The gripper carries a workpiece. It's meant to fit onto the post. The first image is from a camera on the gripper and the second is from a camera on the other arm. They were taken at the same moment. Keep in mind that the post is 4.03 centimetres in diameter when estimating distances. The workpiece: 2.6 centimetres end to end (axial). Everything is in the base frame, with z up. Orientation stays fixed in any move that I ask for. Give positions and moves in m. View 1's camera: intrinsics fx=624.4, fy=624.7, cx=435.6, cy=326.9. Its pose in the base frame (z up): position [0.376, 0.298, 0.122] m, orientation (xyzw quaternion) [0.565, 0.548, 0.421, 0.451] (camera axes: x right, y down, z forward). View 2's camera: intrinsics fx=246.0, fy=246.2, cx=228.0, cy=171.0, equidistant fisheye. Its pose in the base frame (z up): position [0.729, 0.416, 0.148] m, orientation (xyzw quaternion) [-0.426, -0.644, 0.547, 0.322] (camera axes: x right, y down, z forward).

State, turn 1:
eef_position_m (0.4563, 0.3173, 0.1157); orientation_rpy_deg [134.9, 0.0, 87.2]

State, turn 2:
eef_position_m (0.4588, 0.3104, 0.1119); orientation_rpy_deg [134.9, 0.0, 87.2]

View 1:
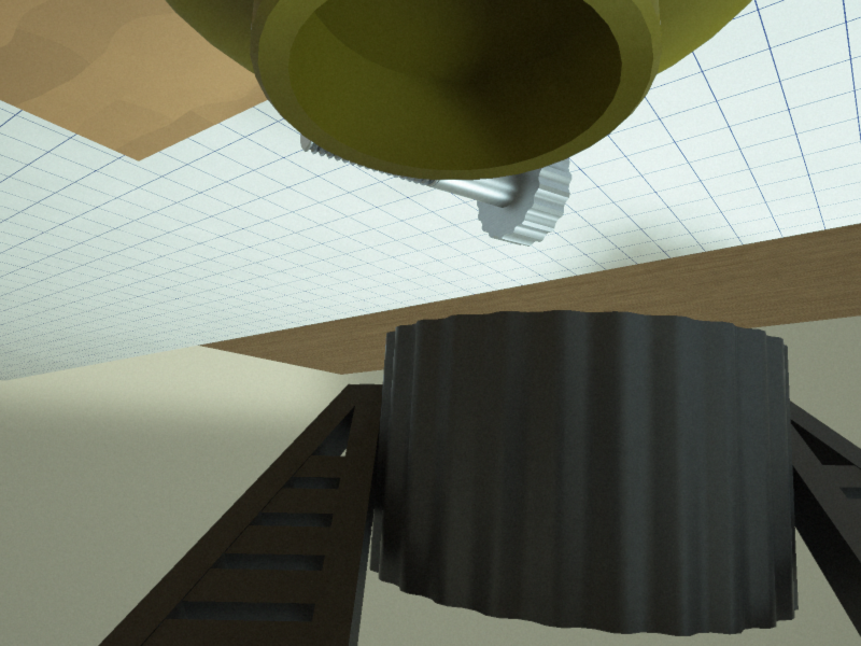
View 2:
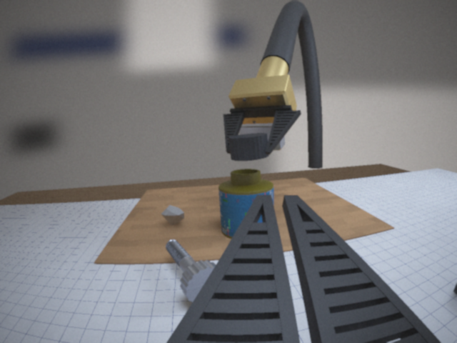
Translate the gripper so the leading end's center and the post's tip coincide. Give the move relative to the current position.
(-0.0203, -0.0147, -0.0225)
